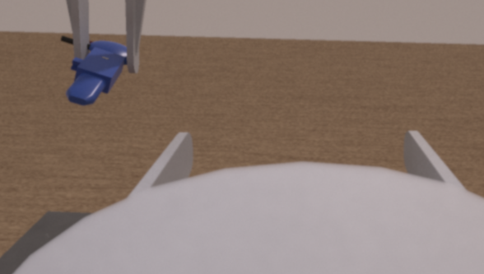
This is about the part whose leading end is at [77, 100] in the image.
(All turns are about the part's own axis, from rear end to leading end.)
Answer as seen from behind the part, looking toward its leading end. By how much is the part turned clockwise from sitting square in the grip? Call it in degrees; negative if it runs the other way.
-17
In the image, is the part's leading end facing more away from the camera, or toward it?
toward
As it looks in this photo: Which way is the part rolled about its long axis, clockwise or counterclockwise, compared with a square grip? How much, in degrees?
17° clockwise
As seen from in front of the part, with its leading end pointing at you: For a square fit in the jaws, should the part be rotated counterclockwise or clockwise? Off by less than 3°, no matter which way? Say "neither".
counterclockwise
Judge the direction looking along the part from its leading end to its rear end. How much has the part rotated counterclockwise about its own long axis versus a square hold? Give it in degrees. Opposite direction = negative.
-17
